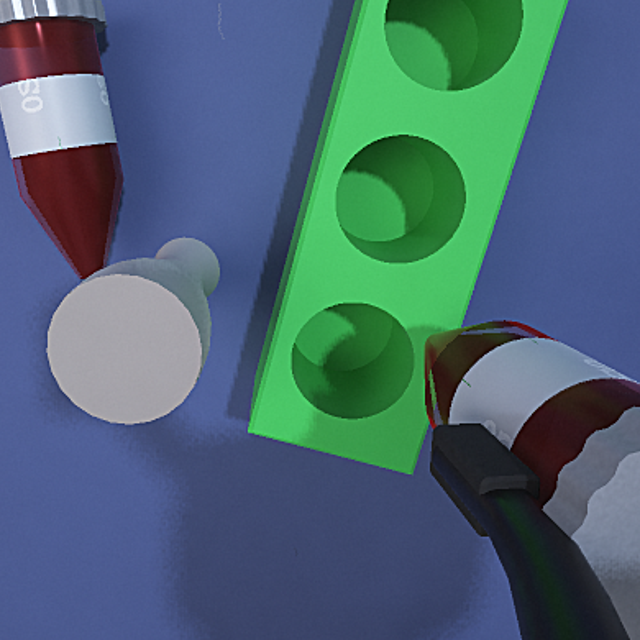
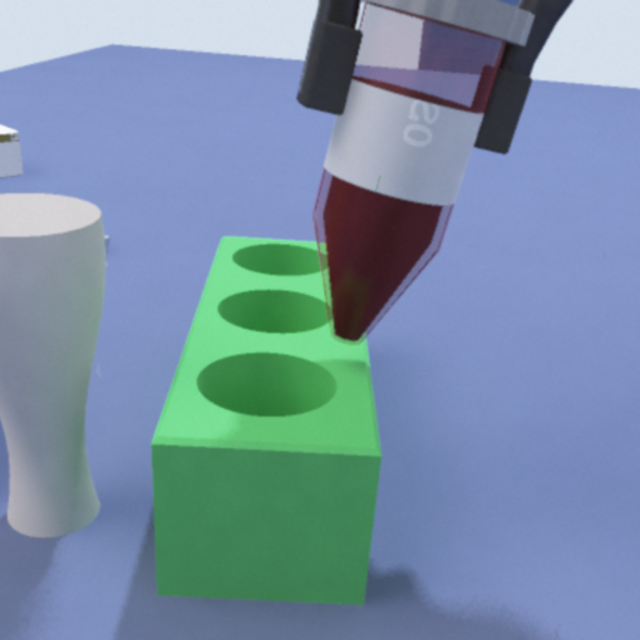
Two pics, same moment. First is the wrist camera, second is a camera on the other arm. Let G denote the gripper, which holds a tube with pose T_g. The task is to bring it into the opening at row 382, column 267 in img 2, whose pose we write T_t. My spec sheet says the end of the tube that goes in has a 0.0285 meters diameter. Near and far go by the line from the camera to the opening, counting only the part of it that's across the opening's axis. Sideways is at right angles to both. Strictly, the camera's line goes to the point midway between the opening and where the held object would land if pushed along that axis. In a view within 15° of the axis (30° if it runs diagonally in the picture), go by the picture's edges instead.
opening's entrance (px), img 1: (352, 361)
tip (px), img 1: (438, 346)
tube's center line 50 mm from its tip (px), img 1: (576, 454)
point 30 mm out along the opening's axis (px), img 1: (367, 415)
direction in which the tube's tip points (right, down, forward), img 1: [-0.13, -0.17, 0.98]
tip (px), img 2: (346, 338)
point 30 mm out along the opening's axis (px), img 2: (272, 250)
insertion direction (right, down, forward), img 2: [-0.07, 0.88, 0.48]
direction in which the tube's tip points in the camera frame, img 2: [-0.24, 0.87, 0.42]
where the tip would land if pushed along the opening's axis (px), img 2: (343, 364)
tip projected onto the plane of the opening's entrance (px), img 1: (432, 337)
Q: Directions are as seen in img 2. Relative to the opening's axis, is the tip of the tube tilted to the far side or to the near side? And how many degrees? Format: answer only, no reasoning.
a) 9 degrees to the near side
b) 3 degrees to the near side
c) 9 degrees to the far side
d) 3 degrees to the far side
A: b
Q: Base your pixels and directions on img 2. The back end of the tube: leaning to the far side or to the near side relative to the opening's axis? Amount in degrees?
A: far side, 3 degrees
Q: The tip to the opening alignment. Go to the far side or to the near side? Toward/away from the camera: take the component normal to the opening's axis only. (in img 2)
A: near side
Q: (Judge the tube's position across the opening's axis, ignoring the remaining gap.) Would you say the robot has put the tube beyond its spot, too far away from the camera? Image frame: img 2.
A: Yes
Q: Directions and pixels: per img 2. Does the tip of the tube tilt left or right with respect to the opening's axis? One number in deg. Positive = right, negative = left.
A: -10
